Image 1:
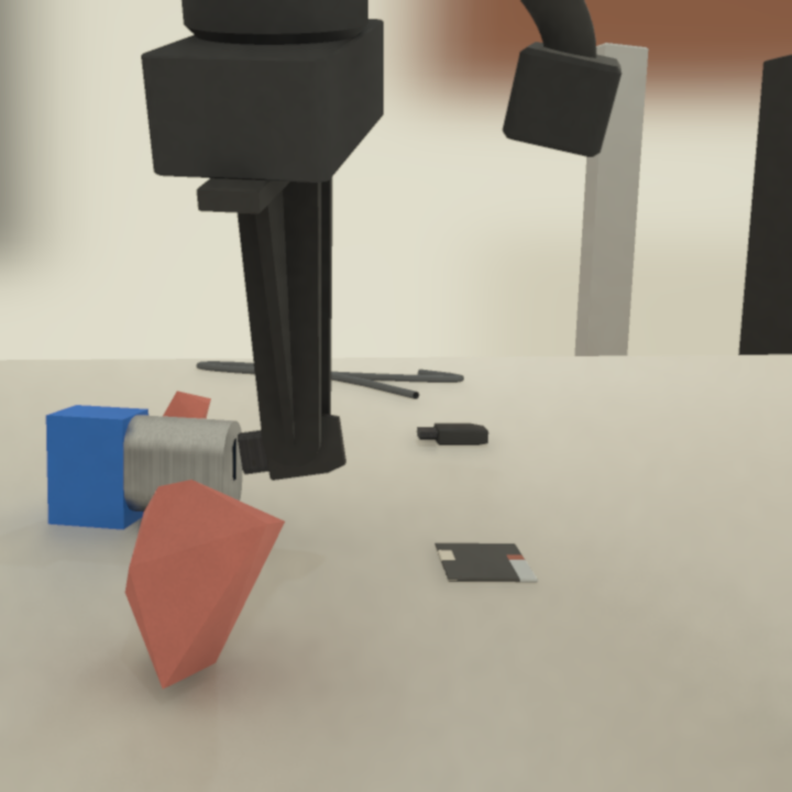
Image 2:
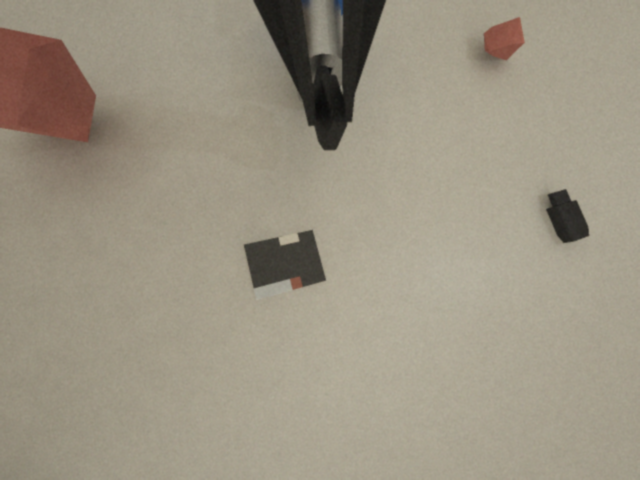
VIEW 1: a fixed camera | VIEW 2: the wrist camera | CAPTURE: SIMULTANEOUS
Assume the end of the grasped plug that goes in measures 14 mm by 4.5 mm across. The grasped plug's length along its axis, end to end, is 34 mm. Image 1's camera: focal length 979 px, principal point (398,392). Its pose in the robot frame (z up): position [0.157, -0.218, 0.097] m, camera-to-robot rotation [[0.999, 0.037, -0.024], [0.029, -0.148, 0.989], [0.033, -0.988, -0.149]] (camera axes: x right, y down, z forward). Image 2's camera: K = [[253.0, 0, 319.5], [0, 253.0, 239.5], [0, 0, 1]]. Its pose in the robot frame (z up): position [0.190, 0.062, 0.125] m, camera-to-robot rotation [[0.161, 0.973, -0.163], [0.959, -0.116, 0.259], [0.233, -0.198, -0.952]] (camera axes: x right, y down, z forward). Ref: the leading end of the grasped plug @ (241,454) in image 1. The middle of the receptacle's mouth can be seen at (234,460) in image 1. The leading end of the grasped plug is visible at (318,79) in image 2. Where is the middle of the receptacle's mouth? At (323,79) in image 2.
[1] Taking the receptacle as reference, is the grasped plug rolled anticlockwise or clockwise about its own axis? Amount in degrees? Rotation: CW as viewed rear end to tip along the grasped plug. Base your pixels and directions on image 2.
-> 2 degrees clockwise
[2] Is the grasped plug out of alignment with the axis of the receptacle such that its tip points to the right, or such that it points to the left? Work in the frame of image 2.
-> Left
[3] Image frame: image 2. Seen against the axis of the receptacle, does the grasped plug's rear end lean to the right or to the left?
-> Right
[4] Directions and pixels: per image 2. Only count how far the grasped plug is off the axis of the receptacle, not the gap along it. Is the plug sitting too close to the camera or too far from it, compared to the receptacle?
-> Too close
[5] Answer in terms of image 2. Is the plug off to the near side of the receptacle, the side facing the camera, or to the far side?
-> near
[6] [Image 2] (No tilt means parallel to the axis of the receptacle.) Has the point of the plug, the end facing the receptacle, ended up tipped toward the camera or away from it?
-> Away from it
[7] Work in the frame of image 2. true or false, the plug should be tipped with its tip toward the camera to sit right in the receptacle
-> true
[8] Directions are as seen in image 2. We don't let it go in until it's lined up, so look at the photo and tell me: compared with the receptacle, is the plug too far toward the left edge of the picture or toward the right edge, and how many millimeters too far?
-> Toward the left edge, 2.5 mm
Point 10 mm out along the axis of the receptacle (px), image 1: (262,461)
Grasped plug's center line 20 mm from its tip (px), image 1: (300,446)
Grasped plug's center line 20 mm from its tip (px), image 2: (327,111)
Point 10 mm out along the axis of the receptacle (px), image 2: (325,97)
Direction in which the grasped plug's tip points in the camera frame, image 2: [-0.20, -0.92, 0.33]
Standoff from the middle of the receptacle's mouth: 3.5 mm
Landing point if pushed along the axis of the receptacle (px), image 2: (318,73)
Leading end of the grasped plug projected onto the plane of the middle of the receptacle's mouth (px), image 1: (231,453)
